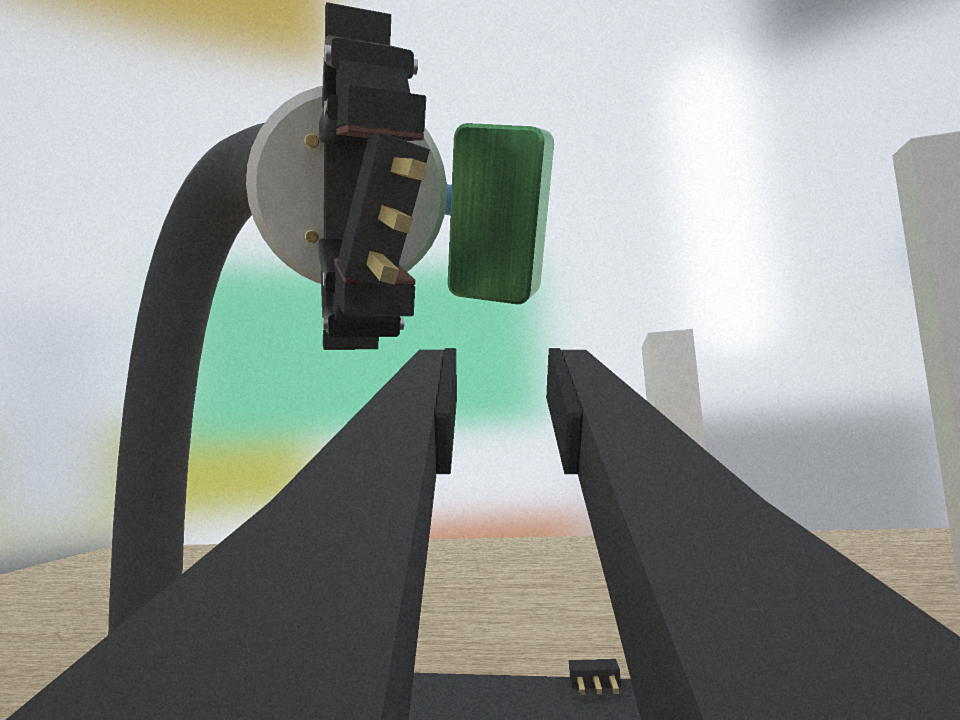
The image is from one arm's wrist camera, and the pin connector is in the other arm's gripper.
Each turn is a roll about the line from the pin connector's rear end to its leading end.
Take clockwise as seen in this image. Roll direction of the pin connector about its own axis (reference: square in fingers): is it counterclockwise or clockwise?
Clockwise

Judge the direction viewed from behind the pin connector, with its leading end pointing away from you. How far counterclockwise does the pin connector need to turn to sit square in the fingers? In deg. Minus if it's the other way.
-13
